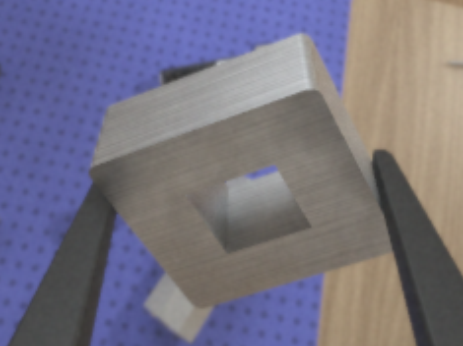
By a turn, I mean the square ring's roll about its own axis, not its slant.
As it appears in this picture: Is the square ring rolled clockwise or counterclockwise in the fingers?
Counterclockwise
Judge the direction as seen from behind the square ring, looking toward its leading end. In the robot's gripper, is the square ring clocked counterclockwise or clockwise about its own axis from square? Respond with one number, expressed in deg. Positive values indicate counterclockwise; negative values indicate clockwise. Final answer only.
+24
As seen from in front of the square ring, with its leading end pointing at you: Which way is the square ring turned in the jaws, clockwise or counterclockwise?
Clockwise
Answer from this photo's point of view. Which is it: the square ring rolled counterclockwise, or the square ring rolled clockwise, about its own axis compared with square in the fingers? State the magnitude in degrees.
24° counterclockwise
